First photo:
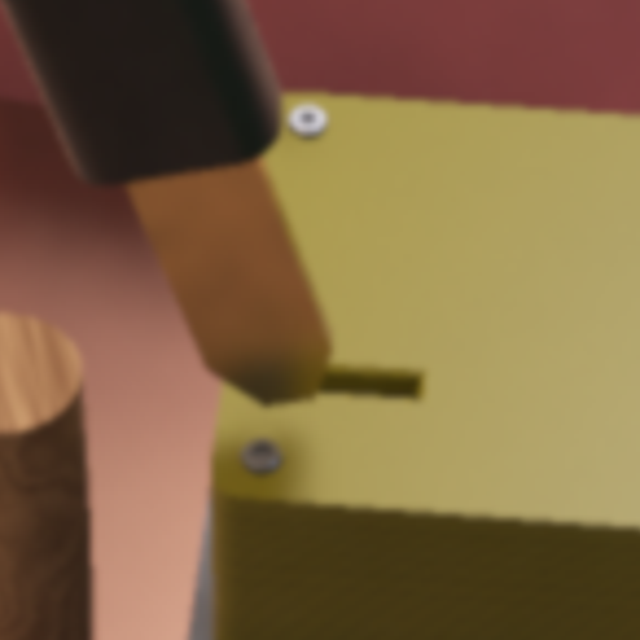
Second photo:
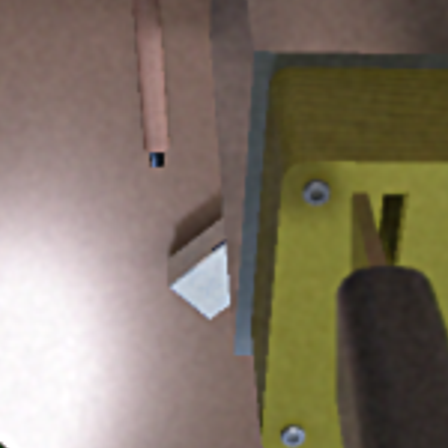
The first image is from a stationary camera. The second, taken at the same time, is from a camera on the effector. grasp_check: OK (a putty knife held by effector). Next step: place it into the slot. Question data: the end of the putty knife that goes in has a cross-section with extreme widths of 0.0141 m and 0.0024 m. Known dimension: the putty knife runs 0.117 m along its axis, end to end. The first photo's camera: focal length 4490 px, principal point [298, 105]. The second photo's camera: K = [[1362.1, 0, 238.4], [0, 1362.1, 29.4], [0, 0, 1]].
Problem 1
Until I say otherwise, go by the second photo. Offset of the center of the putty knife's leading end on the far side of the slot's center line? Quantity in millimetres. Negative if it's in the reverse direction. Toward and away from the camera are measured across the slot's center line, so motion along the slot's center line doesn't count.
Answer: -7.7
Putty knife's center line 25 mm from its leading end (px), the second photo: [370, 284]
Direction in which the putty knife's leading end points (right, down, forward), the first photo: [0.26, 0.67, 0.69]
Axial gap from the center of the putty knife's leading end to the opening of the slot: 3.4 mm
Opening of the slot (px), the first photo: [350, 380]
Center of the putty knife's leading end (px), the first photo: [289, 399]
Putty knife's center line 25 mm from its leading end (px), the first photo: [227, 249]
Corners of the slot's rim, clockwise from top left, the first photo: [283, 364], [420, 374], [418, 396], [280, 386]
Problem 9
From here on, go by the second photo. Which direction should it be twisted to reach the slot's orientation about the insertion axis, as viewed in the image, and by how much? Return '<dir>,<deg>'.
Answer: clockwise,4
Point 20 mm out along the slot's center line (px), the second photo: [409, 317]
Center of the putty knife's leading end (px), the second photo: [355, 215]
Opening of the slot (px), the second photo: [389, 233]
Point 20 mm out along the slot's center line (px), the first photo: [352, 252]
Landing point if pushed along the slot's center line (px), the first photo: [289, 420]
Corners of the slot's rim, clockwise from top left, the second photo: [383, 195], [404, 195], [394, 270], [374, 270]
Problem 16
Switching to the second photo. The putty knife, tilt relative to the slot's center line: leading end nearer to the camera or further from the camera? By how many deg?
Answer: Further, 15°
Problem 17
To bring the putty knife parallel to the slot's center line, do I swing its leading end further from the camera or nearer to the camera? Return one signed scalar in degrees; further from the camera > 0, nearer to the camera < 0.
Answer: -15
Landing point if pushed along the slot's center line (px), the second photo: [352, 203]
